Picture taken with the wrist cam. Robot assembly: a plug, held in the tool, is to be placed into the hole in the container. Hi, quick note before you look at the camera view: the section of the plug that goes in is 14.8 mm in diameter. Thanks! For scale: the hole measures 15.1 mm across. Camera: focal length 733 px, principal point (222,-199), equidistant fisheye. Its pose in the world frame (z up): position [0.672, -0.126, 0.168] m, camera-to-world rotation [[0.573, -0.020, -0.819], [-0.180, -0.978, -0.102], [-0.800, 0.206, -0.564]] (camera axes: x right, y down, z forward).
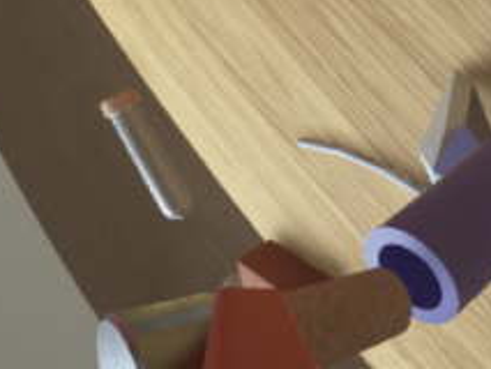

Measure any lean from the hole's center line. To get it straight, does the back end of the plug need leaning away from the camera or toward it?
Away from the camera

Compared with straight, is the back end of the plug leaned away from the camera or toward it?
Toward the camera

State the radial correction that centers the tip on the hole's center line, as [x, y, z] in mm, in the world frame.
[-0.8, 0.1, 0.0]

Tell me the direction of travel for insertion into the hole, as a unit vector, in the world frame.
[0.00, 0.00, -1.00]

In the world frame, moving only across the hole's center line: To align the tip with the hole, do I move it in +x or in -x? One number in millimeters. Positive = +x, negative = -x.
-0.8

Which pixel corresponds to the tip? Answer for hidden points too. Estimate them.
(386,301)

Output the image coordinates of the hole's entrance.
(409,277)

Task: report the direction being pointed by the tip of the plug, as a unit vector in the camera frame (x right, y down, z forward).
[0.88, 0.07, 0.46]

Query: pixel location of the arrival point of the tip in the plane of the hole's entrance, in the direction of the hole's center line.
(412,279)
